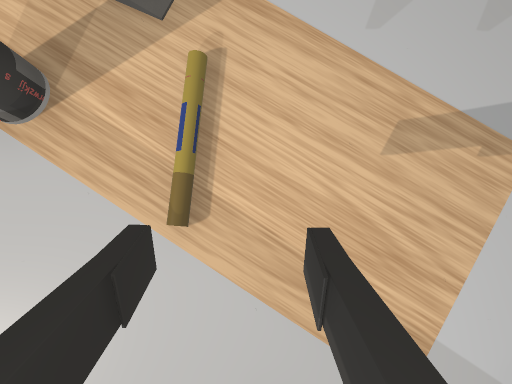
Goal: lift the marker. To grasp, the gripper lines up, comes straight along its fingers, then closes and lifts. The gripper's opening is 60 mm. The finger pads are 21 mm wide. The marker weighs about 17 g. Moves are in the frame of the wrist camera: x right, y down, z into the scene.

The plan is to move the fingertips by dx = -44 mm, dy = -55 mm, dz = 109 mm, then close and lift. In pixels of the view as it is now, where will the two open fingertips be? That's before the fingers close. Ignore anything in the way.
[147, 150] and [224, 151]

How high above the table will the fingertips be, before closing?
9 mm

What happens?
It's held firmly, and lifts cleanly.

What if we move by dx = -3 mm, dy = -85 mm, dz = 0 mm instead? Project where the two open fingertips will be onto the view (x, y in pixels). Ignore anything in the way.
[146, 34] and [297, 37]

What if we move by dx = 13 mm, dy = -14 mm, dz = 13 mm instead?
[194, 209] and [328, 211]

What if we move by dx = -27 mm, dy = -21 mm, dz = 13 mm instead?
[103, 195] and [238, 197]

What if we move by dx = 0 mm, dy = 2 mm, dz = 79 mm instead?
[196, 227] and [284, 228]
